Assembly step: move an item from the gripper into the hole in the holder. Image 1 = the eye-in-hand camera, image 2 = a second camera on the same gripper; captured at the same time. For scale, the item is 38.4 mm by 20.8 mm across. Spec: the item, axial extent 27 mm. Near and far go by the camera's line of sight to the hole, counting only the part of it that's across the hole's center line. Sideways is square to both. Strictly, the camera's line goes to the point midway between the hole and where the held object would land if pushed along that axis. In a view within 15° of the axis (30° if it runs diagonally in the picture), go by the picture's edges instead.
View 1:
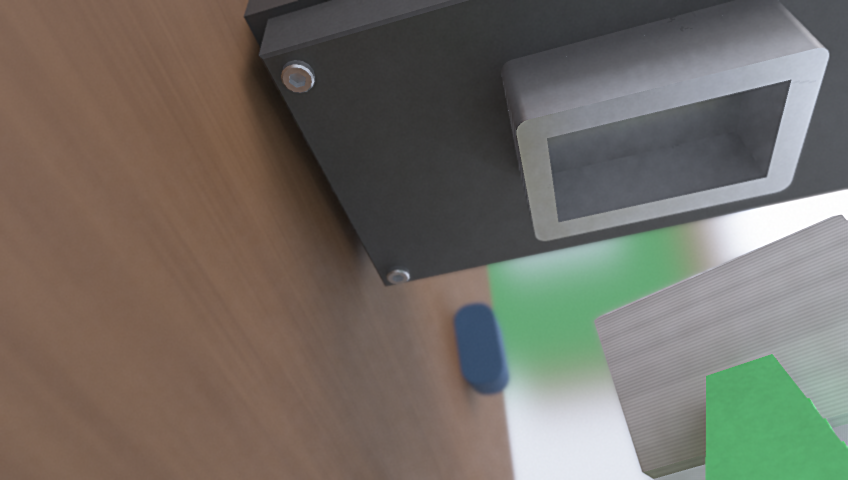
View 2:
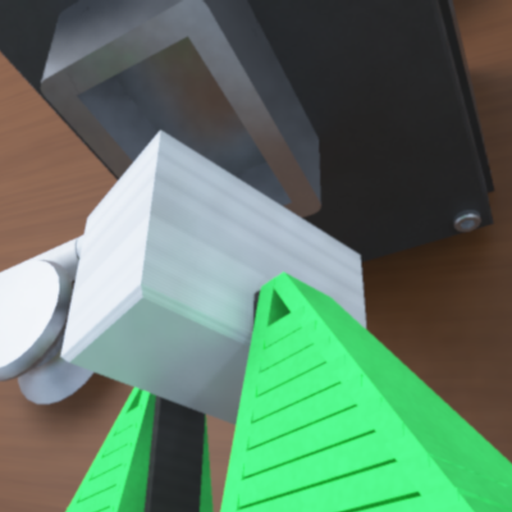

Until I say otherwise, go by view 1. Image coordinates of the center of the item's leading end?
(723, 295)

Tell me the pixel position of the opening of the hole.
(662, 158)

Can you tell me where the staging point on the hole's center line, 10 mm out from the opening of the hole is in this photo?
(681, 196)

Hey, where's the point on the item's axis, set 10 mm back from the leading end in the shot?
(750, 347)

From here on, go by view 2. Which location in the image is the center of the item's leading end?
(226, 232)

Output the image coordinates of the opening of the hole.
(193, 153)

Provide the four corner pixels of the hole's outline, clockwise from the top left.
(76, 95), (188, 36), (292, 202), (196, 236)

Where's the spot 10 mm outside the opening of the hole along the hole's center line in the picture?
(189, 193)

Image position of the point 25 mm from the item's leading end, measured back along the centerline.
(220, 367)

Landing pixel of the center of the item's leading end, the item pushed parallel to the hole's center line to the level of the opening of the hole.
(232, 123)

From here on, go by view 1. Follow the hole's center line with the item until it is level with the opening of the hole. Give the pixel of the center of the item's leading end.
(672, 192)

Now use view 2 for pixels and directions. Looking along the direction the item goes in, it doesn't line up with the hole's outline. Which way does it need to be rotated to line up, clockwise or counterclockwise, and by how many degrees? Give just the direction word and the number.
clockwise 23.3

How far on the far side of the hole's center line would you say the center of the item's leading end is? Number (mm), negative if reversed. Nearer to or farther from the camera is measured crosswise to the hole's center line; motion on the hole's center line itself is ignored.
-7

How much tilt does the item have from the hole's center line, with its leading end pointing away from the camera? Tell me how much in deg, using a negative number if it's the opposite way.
1.3
